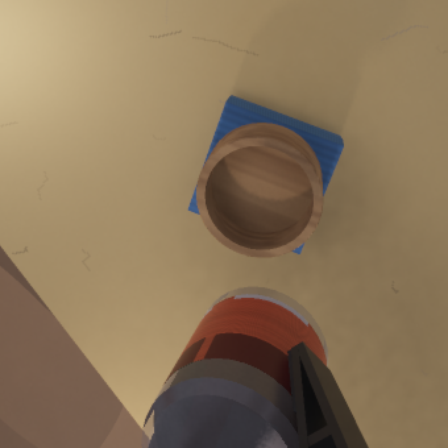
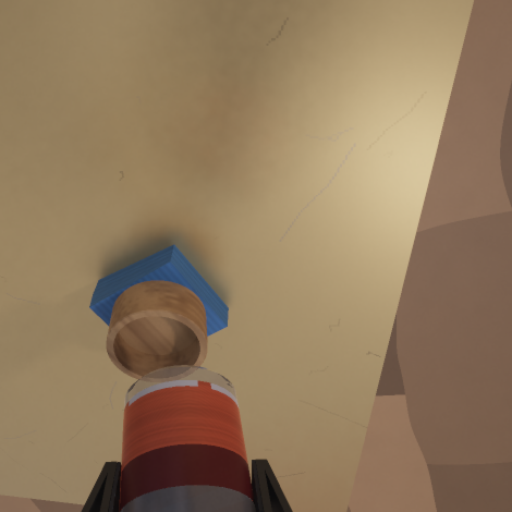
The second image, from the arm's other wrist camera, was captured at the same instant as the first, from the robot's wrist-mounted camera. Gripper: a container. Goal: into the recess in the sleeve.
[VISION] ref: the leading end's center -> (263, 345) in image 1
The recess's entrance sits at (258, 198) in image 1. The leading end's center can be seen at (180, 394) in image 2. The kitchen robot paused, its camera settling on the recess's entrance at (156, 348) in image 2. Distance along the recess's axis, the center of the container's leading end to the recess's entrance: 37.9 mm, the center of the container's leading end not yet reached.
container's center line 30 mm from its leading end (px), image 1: (233, 431)
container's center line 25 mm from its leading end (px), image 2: (185, 485)
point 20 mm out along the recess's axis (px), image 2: (153, 391)
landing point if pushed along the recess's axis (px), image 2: (181, 306)
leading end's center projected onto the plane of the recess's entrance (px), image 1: (273, 269)
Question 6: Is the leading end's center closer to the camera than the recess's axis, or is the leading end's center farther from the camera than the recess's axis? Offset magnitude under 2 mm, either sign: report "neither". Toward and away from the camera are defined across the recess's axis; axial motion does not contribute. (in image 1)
farther
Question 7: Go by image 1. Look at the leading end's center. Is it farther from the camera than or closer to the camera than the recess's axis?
farther
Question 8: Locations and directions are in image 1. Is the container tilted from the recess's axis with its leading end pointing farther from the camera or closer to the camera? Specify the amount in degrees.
farther, 2.2°
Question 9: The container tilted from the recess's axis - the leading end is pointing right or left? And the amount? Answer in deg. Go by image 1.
right, 7.4°
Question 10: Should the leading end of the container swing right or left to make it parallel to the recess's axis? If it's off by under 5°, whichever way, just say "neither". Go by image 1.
left
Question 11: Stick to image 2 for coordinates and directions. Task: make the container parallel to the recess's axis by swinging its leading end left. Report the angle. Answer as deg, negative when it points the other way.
-4.0
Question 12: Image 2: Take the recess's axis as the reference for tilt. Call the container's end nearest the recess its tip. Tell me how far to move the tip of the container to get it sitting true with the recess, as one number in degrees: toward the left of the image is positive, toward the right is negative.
-4.0°
